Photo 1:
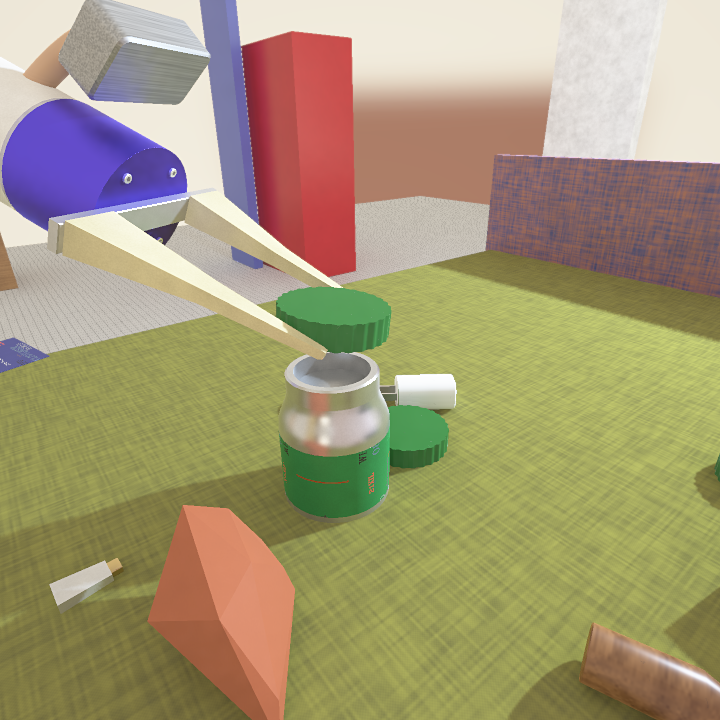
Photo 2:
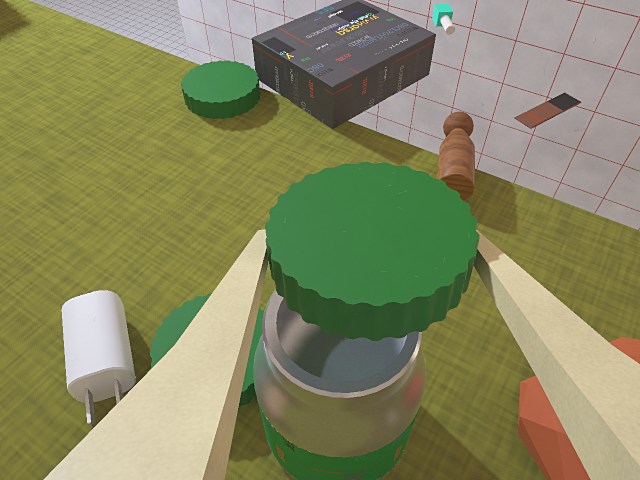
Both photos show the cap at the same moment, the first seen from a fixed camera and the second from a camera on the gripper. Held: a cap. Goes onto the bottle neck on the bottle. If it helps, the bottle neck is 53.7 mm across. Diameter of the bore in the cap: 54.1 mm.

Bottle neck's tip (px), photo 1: (332, 368)
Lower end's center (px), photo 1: (332, 329)
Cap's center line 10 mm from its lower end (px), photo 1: (333, 311)
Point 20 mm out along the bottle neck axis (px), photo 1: (330, 336)
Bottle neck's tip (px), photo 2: (341, 320)
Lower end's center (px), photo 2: (369, 258)
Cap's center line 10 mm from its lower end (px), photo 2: (370, 234)
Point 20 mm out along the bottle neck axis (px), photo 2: (343, 285)
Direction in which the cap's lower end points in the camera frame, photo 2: [0.04, 0.71, 0.70]
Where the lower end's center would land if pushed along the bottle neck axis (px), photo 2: (363, 308)
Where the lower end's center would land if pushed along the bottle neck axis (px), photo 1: (334, 375)

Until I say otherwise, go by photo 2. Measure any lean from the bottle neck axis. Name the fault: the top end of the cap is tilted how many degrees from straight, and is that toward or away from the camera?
5 degrees away from the camera

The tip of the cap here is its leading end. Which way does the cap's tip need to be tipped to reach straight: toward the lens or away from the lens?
Away from the lens, by 5°.

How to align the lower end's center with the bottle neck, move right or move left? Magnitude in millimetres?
Left, 7.0 mm

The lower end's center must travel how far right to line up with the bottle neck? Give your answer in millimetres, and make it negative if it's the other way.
-7.0

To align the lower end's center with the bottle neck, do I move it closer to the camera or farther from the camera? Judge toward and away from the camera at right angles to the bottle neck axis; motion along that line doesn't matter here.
Closer

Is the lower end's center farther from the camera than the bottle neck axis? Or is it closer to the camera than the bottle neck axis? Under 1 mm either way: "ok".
Farther
